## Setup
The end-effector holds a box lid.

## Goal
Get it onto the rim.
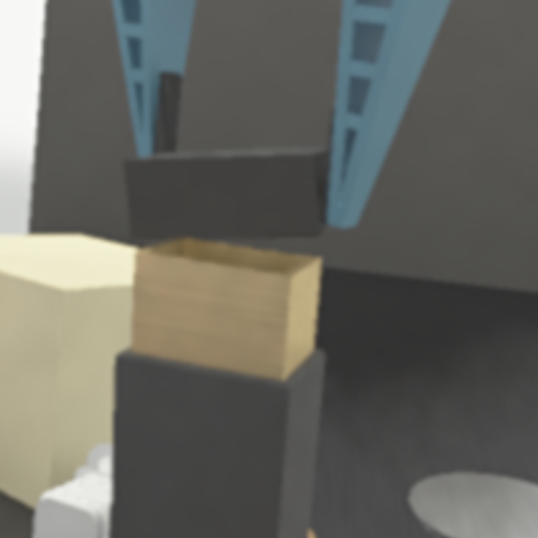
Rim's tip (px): (230, 255)
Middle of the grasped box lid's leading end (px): (243, 229)
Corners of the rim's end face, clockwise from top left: (133, 251), (178, 236), (320, 258), (291, 276)
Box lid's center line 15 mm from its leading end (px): (238, 154)
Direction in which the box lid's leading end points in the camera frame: [0.04, 0.98, 0.20]
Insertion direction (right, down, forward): [-0.10, 0.97, 0.23]
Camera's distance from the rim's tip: 15.4 cm
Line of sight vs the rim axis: 77°
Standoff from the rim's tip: 3.7 mm
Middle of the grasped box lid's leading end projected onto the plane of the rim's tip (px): (242, 246)
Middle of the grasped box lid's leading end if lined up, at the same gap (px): (231, 236)
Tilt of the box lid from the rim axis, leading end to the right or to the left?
Right
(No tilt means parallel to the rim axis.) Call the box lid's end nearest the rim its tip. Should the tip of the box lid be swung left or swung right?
It should be swung left.
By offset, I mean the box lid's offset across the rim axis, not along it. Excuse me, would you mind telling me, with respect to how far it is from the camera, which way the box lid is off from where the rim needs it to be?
Too far from the camera
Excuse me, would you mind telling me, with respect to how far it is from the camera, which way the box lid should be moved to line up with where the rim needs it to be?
Nearer the camera
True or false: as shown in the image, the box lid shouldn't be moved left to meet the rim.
False
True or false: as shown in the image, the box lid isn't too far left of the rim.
True
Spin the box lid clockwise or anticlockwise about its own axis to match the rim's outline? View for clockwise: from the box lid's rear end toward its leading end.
Clockwise
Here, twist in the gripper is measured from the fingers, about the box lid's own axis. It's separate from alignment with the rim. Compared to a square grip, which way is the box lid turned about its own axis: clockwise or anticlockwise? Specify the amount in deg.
Anticlockwise, 23°
